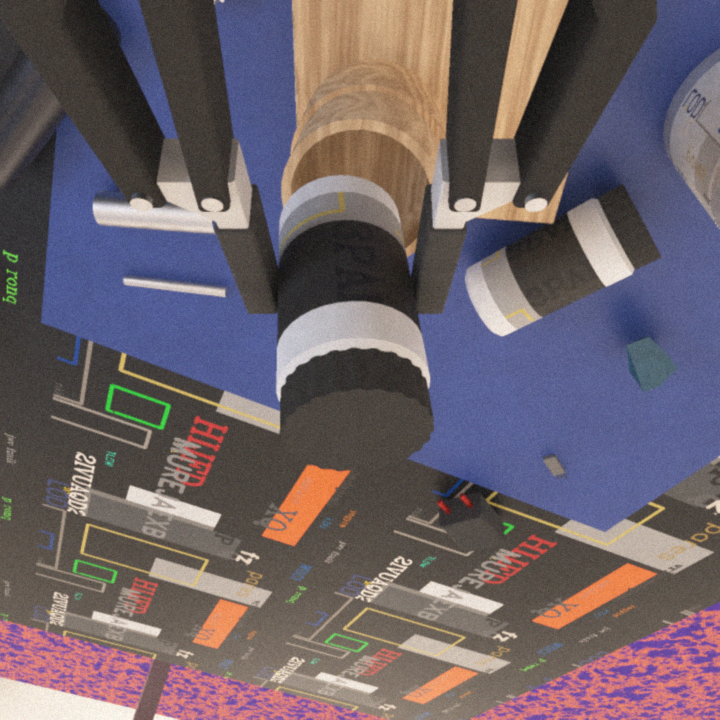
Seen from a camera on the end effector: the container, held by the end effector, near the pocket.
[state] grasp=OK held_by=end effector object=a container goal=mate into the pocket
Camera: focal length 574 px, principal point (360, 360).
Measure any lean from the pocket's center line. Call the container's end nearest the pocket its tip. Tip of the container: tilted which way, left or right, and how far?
11.6° to the left
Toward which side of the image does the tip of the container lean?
Left
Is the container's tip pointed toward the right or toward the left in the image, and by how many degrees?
Toward the left, 11.6°
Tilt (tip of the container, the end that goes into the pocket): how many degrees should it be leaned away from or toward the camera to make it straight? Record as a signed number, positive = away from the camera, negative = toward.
6.6°
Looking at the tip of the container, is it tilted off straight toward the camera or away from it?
Toward
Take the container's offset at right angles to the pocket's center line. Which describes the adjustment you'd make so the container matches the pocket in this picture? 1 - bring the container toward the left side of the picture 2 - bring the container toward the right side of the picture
2
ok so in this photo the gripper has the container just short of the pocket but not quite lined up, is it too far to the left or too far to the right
too far to the left
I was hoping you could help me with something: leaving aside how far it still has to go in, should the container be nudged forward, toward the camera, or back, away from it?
forward
